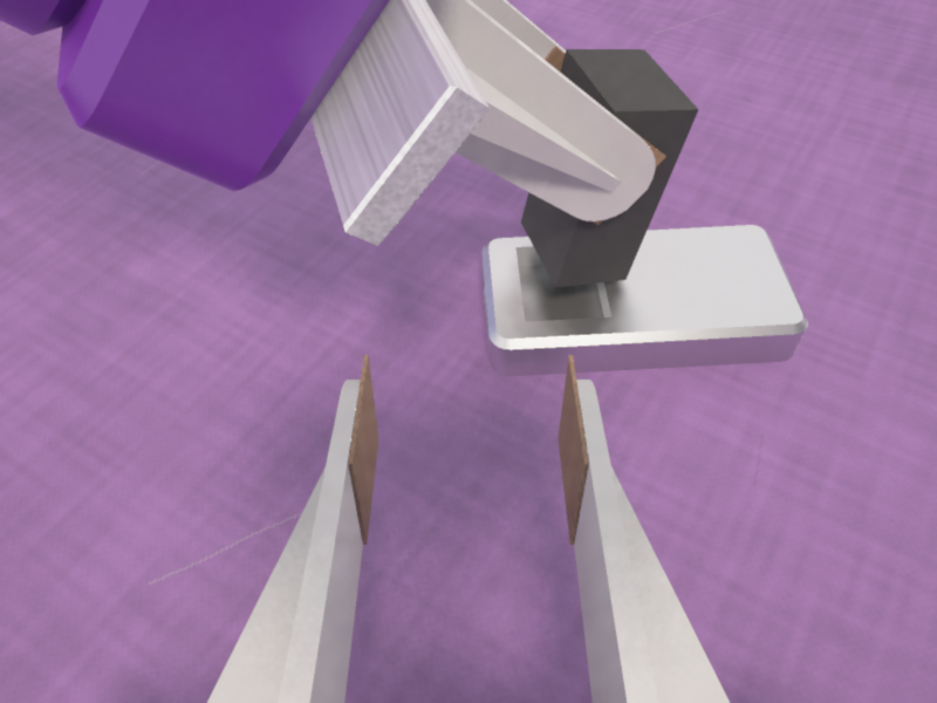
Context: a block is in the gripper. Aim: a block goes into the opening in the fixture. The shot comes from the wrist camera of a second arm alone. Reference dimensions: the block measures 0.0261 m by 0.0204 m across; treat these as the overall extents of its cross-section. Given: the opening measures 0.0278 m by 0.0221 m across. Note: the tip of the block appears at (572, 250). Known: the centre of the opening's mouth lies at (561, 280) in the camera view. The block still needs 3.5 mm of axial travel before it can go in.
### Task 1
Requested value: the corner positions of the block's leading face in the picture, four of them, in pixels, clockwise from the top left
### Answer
(520, 222), (586, 217), (625, 280), (555, 287)

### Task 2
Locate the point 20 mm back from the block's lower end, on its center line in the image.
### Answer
(592, 189)

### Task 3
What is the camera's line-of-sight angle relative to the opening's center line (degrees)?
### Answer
45

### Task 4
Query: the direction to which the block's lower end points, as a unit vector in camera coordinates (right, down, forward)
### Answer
[-0.16, 0.66, 0.73]

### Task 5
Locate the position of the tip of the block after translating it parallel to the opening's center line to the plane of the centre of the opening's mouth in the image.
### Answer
(570, 260)

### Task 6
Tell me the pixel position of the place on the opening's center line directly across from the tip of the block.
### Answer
(562, 271)

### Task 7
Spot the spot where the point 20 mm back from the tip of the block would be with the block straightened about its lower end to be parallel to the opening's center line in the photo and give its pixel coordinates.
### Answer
(578, 191)

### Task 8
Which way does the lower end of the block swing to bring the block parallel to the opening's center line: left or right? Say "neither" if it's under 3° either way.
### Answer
right

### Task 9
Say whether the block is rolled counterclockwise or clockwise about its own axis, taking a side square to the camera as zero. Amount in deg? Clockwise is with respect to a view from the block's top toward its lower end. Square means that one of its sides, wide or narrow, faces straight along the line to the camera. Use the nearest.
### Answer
35° counterclockwise

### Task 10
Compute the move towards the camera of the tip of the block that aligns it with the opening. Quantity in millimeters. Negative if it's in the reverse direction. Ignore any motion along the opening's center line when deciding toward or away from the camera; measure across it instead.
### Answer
8.1

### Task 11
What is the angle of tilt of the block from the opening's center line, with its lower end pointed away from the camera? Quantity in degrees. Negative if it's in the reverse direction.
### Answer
-4

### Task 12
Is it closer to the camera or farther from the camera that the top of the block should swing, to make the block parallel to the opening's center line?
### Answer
closer

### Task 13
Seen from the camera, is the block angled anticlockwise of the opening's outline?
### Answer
Yes

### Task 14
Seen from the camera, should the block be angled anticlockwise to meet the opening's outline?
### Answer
No
